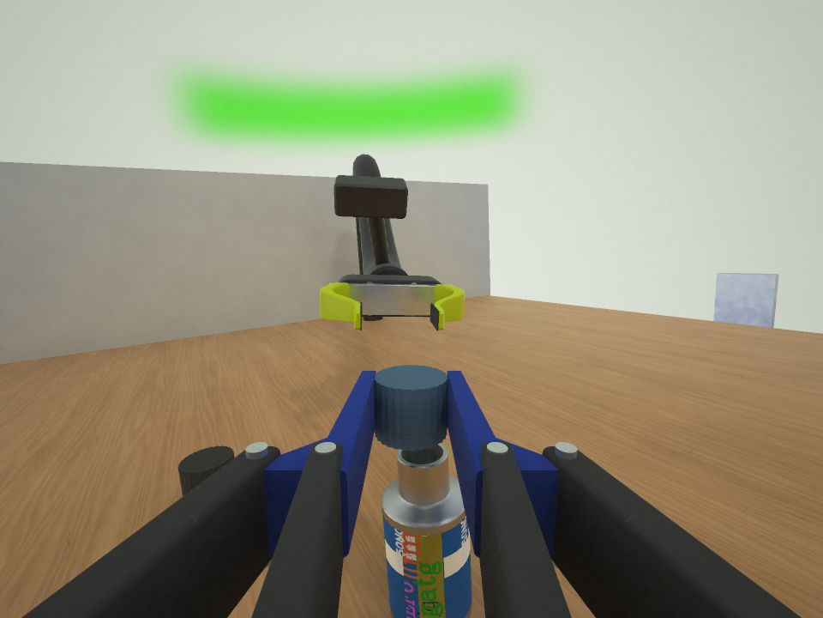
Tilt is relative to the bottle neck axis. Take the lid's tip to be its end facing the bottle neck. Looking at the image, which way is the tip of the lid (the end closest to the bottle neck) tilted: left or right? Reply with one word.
left
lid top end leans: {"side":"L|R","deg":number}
{"side":"R","deg":3.2}
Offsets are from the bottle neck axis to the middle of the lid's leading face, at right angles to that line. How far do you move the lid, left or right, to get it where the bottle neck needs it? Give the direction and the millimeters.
3.9 mm right
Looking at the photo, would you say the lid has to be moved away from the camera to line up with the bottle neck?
Yes
